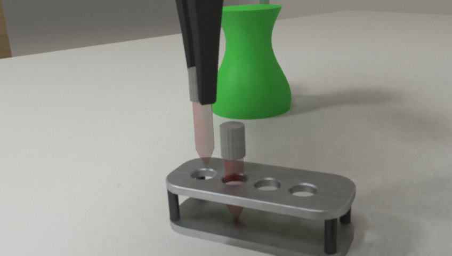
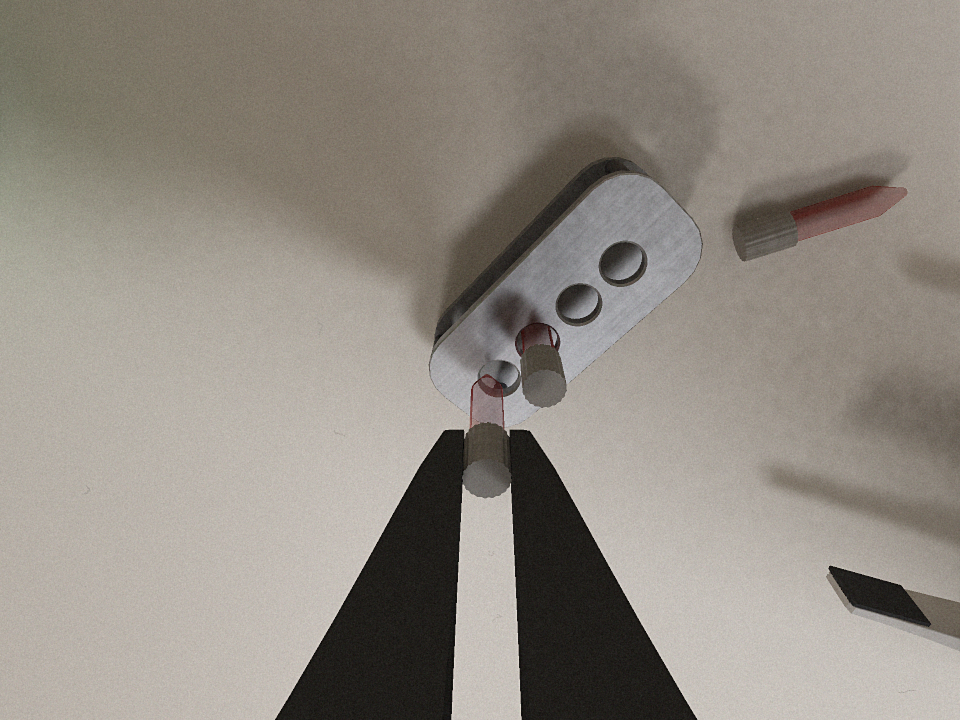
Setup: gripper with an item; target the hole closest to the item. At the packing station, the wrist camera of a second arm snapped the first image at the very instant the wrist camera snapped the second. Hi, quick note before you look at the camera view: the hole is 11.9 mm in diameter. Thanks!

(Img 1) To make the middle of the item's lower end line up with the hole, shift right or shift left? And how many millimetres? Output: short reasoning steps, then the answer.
Tip at (206, 163), hole at (203, 173)
Gap along the axis ≈ 3.4 mm
Pushed straight in, it lands at (206, 170)
Its miss has a component of 3.3 px right
Scale that way ≈ 2.08 px/mm
Offset = 3.3 / 2.08 = 1.6 mm
Answer: left, 1.6 mm

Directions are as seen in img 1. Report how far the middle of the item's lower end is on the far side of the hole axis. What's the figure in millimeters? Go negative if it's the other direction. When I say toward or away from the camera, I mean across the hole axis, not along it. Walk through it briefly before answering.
Img 1: tip at (206, 163), hole at (203, 173)
Img 2: tip at (486, 377), hole at (499, 378)
Let g be the gap along the axis, d the offset away from img 1's camera, and s the offset to the right in img 1
s ≈ 1.6 mm
In img 1 it looks 4.8 mm out along the axis: 0.92 g + 0.4 d = 4.8
In img 2 it looks -3.6 mm across the axis (right is positive): -0.97 d + 0.25 s = -3.6
Solving: g = 3.4 mm, d = 4.1 mm
Answer: 4.1

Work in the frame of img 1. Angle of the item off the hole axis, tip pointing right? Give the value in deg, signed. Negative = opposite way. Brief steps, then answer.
Tip at (206, 163)
20 mm back along its center line: (203, 124)
If it were straight, that would be at (203, 124)
The difference has a component of 0.2 px right
At about 2.13 px/mm, that's 0.2 / 2.13 = 0.1 mm
Its tail end leans asin(0.1 / 20) = 0° that way
Answer: 0
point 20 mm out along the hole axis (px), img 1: (200, 134)
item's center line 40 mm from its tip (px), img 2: (486, 461)
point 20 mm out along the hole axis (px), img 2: (499, 415)
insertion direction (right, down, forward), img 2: [0.02, -0.47, 0.88]
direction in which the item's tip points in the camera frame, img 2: [0.01, -0.47, 0.88]
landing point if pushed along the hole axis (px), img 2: (487, 371)
